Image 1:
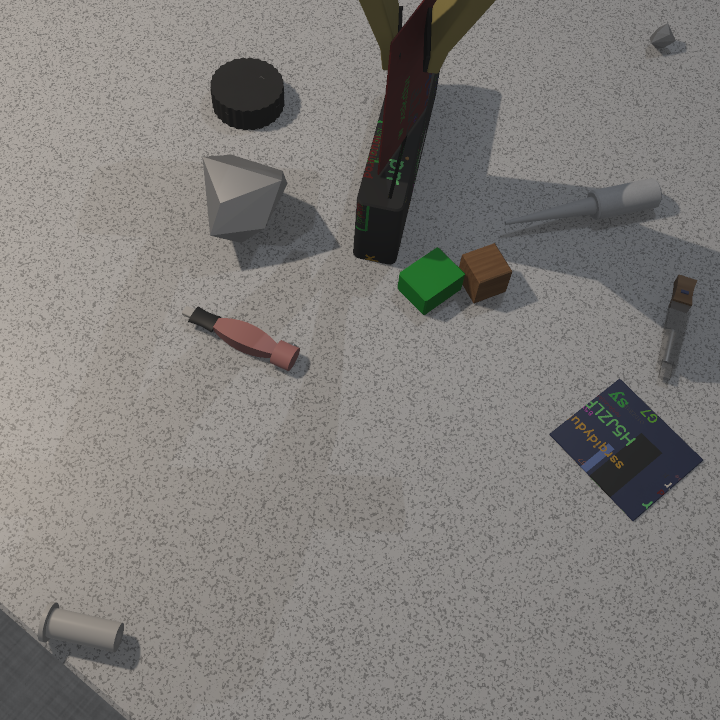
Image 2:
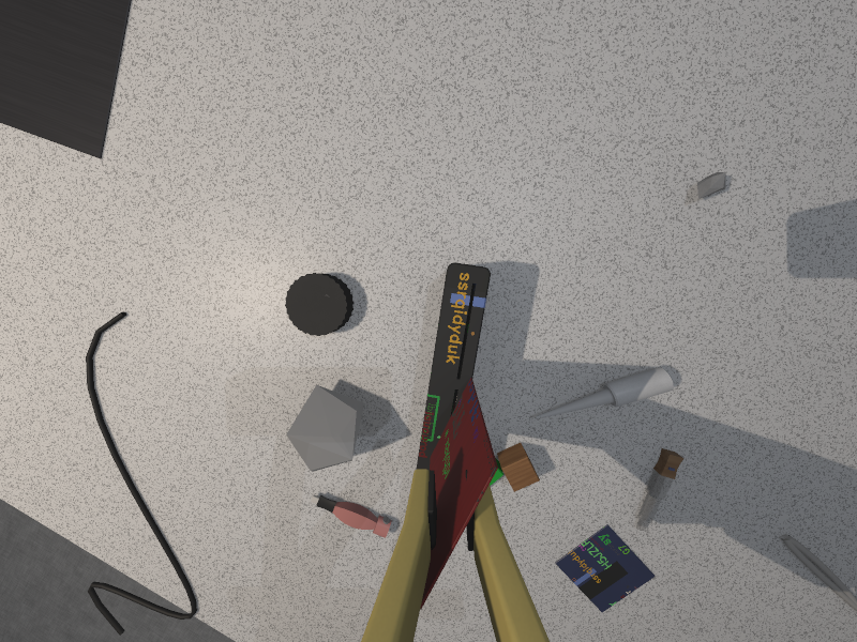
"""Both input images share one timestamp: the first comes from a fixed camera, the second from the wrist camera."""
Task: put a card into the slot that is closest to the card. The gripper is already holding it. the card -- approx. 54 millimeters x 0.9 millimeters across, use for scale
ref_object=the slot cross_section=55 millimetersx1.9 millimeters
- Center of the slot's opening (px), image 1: (399, 157)
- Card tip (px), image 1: (402, 140)
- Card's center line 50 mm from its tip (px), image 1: (412, 67)
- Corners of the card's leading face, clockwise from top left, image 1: (424, 108), (425, 108), (380, 173), (378, 172)
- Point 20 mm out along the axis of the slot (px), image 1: (403, 130)
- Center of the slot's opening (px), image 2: (449, 434)
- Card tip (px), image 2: (450, 418)
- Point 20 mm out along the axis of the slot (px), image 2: (449, 452)
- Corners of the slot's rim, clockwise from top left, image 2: (454, 389), (458, 390), (443, 476), (440, 475)
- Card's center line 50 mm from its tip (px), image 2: (453, 470)
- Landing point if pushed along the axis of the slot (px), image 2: (450, 417)
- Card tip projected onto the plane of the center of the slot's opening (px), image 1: (402, 141)
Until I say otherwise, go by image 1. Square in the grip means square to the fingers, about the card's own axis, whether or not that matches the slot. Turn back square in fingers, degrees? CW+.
-27°
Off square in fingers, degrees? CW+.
+27°
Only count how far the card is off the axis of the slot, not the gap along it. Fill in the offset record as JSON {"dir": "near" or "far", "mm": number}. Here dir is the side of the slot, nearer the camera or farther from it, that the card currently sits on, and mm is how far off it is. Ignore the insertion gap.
{"dir": "far", "mm": 10.5}
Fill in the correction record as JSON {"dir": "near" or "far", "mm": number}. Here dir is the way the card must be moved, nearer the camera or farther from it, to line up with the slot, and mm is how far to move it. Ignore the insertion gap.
{"dir": "near", "mm": 10.5}
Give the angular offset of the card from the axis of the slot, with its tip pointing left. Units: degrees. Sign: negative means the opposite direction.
0
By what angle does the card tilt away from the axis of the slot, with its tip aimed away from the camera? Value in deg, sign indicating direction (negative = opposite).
0
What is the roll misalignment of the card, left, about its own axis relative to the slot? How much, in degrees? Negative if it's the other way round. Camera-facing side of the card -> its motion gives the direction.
17
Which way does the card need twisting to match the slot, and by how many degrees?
Counterclockwise, 17°
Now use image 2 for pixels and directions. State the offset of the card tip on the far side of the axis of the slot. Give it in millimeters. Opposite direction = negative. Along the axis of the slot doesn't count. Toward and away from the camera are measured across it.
-10.4
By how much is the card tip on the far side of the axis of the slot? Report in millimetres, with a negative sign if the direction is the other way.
-10.4
